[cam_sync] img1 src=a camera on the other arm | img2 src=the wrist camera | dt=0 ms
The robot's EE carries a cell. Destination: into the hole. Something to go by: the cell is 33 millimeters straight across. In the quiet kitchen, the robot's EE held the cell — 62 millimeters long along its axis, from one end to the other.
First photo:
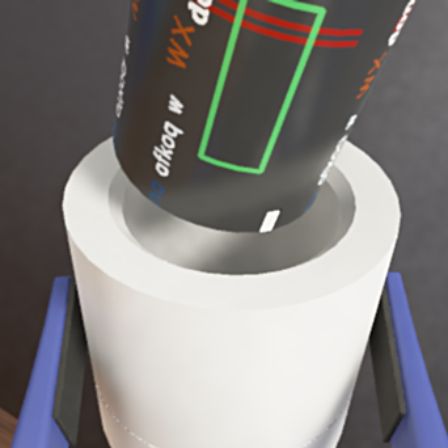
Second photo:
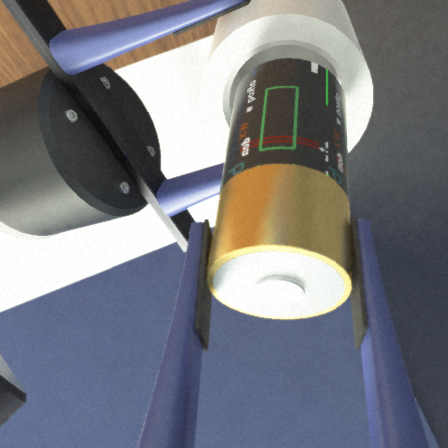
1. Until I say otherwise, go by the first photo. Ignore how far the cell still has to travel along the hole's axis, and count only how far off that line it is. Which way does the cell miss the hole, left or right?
left
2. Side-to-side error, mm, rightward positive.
-2 mm
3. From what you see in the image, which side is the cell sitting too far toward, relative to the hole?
The left
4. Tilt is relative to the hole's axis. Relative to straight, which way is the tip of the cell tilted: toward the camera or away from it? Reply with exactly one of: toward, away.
away
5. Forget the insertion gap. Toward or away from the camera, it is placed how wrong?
Too far away from the camera
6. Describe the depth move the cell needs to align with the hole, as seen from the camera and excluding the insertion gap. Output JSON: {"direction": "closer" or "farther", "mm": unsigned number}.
{"direction": "closer", "mm": 2}
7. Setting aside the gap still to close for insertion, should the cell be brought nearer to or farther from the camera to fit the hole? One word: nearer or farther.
nearer
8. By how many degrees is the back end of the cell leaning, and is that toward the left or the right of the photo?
12.3°, toward the right.
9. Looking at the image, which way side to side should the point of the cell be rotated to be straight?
Right
